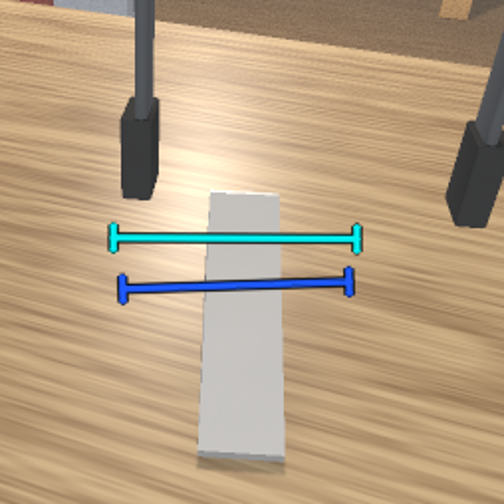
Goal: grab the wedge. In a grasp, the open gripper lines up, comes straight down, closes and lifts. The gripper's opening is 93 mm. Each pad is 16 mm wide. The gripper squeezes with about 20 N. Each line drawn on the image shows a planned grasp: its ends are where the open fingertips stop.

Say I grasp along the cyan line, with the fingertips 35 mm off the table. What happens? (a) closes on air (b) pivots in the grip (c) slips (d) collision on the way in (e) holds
a
